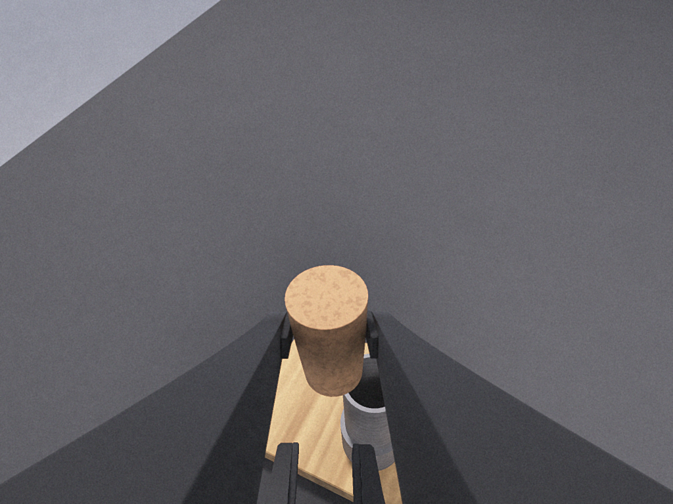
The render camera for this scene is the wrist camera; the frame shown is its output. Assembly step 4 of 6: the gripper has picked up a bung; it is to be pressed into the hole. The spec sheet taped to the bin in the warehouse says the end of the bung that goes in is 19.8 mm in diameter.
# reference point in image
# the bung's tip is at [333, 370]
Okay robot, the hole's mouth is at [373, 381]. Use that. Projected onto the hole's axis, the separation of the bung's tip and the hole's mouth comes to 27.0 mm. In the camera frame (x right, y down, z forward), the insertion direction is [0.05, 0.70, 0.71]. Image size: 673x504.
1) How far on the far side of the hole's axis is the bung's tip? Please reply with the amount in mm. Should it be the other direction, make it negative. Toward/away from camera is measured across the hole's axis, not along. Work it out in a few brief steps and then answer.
Tip at [333, 370], hole at [373, 381]
Gap along the axis ≈ 27.0 mm
Pushed straight in, it lands at [337, 407]
Its miss has a component of 25.3 px nearer to the camera
Scale that way ≈ 2.64 px/mm
Offset = 25.3 / 2.64 = 9.6 mm
So: -9.6
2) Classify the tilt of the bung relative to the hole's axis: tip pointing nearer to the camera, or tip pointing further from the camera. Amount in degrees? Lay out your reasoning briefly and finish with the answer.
If it were straight, the bung would be seen about 29° from end-on
It's seen about 31° from end-on
Its top leans 31 - 29 = 2° further from the camera, so its tip points nearer to the camera
So: nearer, 2°
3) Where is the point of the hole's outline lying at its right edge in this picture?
[401, 380]
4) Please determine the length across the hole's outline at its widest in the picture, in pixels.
56 px
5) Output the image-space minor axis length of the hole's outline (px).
51 px
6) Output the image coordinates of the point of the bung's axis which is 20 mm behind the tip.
[329, 331]
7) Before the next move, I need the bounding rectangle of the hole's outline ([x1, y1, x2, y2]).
[345, 357, 401, 408]
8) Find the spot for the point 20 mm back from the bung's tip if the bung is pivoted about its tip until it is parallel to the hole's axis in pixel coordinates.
[329, 334]
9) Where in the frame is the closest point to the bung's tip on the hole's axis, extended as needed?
[374, 341]
